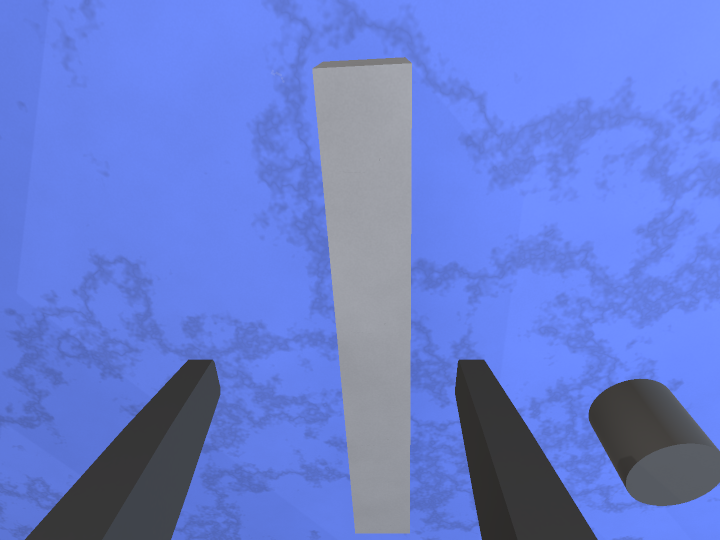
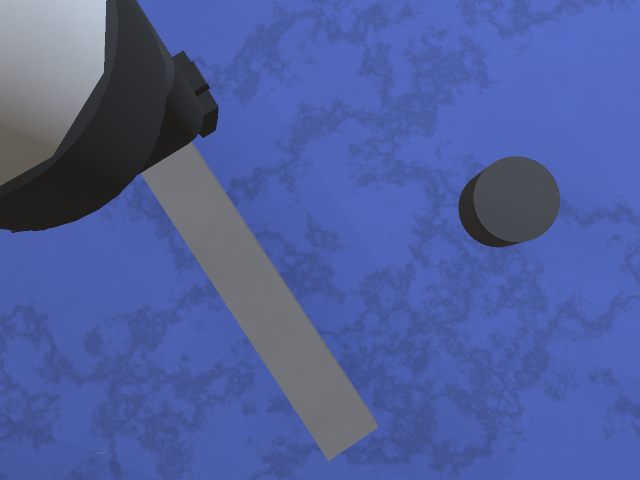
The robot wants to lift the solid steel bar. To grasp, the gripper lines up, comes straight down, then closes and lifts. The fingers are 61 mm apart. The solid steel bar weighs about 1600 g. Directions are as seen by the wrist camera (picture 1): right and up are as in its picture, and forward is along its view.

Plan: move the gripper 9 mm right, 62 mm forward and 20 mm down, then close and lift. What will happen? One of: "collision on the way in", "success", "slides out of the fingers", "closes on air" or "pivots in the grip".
closes on air

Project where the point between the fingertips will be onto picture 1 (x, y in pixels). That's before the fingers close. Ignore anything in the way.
[367, 389]
